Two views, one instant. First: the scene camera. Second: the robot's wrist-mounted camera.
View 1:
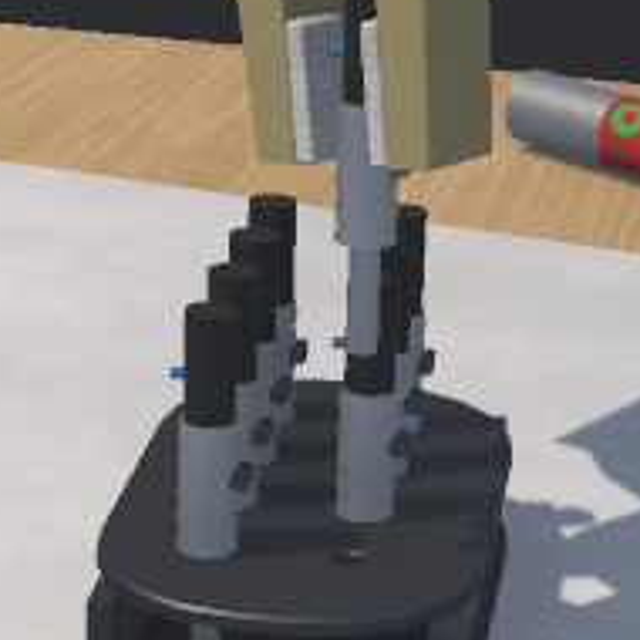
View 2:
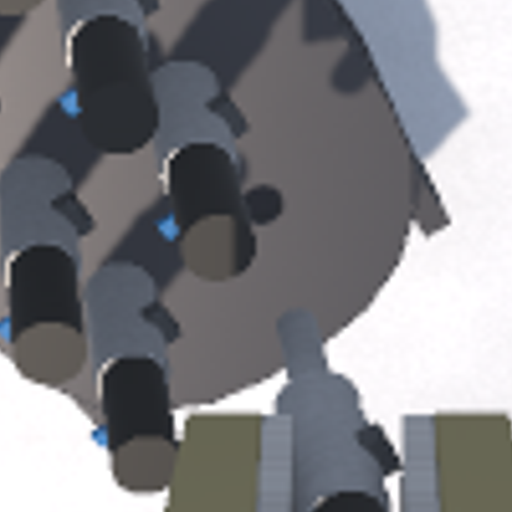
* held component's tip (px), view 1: [362, 350]
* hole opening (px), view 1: [348, 558]
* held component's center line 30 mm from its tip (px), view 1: [369, 95]
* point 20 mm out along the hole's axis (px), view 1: [354, 400]
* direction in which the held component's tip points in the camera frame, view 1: [-0.03, 0.94, 0.35]
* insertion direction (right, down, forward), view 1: [-0.04, 0.93, 0.37]
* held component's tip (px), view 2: [296, 325]
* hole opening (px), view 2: [262, 205]
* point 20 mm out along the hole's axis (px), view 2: [292, 309]
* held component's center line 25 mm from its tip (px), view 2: [338, 490]
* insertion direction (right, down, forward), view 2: [-0.17, -0.53, 0.83]
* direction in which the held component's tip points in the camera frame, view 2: [-0.15, -0.52, 0.84]
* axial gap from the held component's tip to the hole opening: 25.5 mm
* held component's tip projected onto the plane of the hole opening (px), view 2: [257, 190]
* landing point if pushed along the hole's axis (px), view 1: [354, 553]
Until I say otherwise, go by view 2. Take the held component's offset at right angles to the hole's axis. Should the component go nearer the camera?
No
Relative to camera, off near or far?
Near
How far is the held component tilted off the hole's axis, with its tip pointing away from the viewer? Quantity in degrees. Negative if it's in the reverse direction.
+1
